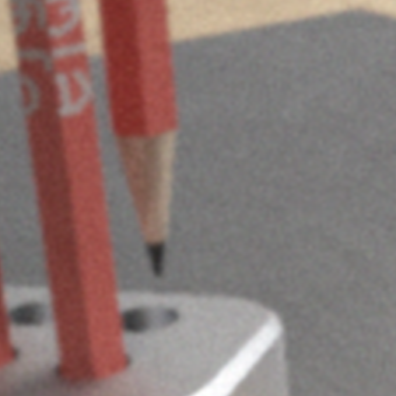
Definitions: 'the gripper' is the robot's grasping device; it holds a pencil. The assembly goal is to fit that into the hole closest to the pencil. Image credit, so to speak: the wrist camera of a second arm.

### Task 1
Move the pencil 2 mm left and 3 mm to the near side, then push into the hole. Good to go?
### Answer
Not yet. That move goes the wrong way. Swing the pencil's tail end 2° to the far side, pivoting on its leading end. Shift the pencil 2 mm left and 3 mm to the far side. Then push it straight in.

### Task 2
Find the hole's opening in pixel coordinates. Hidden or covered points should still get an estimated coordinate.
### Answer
(143, 318)

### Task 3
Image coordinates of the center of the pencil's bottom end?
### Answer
(158, 275)

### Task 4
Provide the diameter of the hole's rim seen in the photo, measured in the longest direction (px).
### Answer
73

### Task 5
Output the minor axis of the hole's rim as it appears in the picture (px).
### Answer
26

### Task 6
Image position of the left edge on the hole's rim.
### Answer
(107, 322)

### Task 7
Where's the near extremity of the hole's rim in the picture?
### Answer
(145, 331)

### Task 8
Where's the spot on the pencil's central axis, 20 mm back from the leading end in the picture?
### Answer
(143, 116)

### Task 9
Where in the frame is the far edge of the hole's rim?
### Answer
(142, 306)

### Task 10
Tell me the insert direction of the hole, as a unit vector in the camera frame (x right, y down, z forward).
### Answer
[0.08, 0.92, 0.37]

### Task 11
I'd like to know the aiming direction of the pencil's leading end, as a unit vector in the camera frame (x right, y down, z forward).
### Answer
[0.06, 0.91, 0.41]

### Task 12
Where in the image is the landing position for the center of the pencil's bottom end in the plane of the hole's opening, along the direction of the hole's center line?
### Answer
(164, 324)

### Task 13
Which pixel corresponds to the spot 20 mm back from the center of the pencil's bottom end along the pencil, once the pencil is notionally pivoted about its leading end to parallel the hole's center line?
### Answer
(140, 114)
